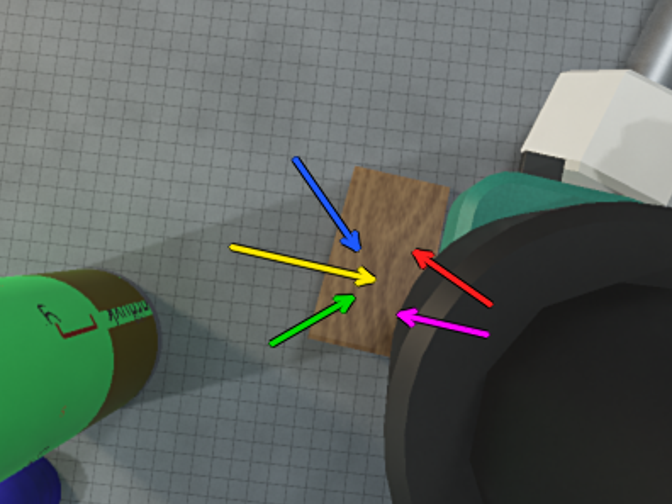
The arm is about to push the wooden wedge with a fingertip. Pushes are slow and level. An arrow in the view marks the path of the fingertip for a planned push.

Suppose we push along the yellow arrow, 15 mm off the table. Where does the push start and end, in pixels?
From (232, 247) to (372, 279)

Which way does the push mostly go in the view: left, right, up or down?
right

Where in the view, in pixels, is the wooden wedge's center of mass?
(378, 280)

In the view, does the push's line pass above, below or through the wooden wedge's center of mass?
Through it

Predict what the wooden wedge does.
It slides along with almost no turn.
